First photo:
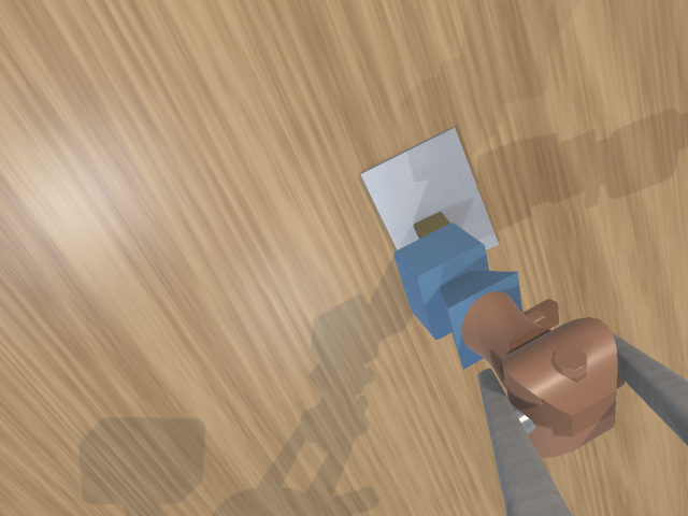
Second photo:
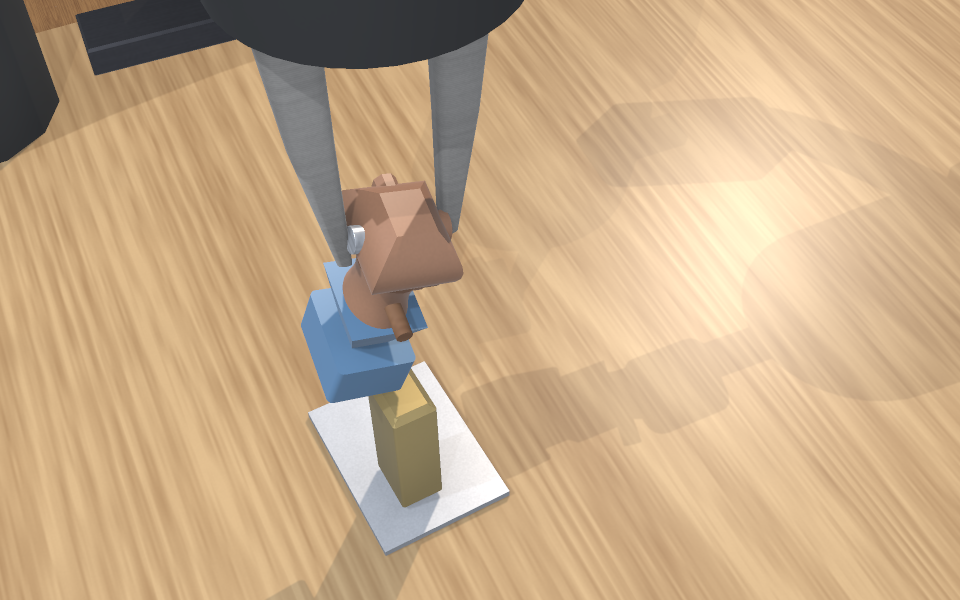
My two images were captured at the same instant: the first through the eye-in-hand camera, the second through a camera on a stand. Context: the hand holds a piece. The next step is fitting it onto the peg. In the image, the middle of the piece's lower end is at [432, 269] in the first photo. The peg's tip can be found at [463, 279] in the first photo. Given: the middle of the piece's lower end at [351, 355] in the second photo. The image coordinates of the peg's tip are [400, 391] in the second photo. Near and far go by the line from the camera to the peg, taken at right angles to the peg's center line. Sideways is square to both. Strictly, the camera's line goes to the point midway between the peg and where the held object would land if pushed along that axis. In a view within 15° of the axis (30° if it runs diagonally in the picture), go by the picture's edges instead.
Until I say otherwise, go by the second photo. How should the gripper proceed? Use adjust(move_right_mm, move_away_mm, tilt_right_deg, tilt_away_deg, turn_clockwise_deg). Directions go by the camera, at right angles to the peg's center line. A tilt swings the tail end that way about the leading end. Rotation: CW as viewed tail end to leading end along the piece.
adjust(12.4, -9.4, -17, 8, -6)
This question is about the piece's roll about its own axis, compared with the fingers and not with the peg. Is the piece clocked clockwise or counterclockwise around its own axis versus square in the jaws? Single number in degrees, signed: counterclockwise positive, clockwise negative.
-1
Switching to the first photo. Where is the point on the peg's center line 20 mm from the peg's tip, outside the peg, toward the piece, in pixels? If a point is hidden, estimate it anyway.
[482, 308]
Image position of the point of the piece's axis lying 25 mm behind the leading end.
[476, 311]
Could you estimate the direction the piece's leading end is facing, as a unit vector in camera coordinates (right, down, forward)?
[-0.34, -0.46, 0.82]
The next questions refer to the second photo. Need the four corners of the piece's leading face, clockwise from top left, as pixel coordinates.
[299, 322], [372, 310], [403, 389], [327, 404]
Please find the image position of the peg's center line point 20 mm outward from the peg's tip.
[395, 348]
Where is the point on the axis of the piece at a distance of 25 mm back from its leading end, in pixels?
[370, 307]
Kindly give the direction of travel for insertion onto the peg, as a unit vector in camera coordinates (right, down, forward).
[0.01, 0.64, 0.76]
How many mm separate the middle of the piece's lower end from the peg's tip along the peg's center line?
7.4 mm
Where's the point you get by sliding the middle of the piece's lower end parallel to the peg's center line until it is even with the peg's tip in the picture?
[353, 371]
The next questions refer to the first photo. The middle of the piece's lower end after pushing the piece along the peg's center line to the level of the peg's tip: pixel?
[427, 260]
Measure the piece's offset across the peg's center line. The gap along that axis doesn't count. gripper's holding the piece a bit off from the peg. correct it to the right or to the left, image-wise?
to the right
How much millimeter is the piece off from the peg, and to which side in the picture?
7.2 mm to the left
